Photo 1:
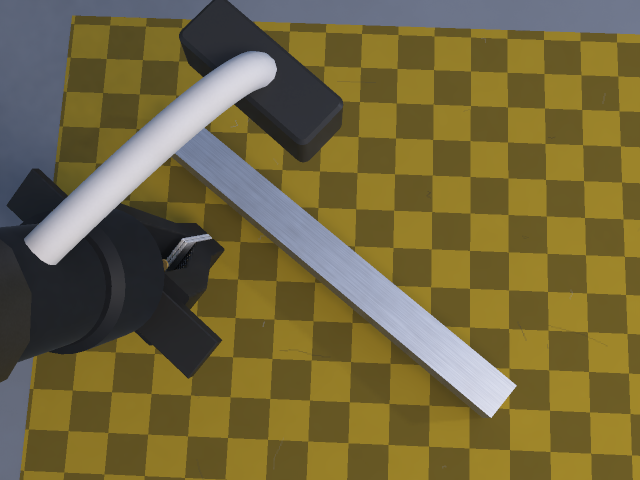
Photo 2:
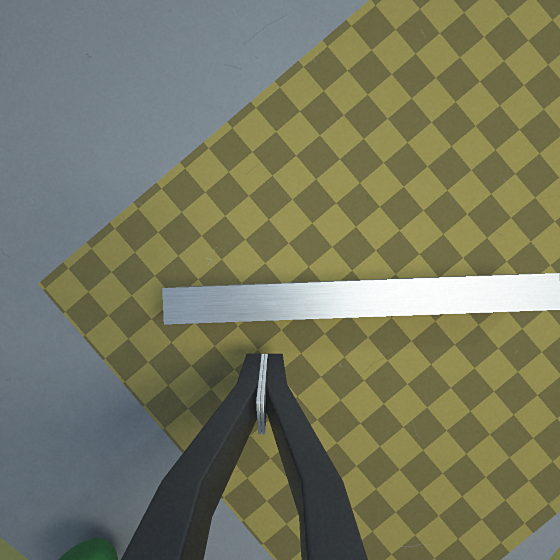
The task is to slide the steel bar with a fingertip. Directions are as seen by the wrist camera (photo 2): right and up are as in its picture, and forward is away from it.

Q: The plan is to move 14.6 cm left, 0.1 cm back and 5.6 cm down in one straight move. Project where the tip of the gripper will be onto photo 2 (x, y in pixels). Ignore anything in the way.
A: (32, 457)

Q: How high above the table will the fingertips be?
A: 1.5 cm

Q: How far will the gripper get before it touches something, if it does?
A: All the way
